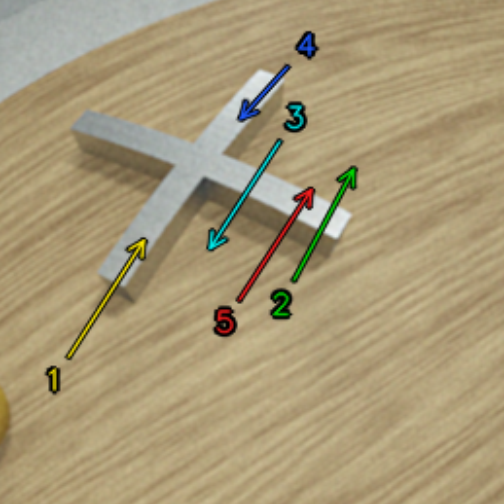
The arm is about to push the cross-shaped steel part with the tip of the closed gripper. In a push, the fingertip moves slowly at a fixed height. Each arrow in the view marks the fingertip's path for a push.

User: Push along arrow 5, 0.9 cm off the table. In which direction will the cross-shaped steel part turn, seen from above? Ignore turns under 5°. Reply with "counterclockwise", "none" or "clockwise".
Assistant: counterclockwise
